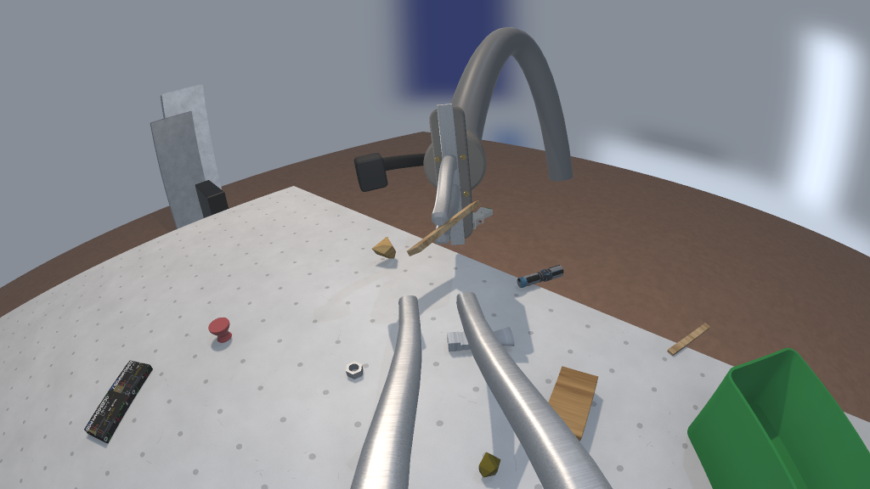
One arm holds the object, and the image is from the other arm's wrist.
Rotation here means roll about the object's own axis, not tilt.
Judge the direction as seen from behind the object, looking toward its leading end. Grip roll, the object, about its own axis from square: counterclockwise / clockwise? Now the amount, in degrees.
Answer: Clockwise, 26°
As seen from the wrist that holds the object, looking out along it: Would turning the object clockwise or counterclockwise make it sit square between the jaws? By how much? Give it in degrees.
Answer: Counterclockwise, 26°
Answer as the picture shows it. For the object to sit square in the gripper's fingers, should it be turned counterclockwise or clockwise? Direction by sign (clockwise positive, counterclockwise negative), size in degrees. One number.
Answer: +26
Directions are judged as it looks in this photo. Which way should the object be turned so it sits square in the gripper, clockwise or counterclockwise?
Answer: Clockwise
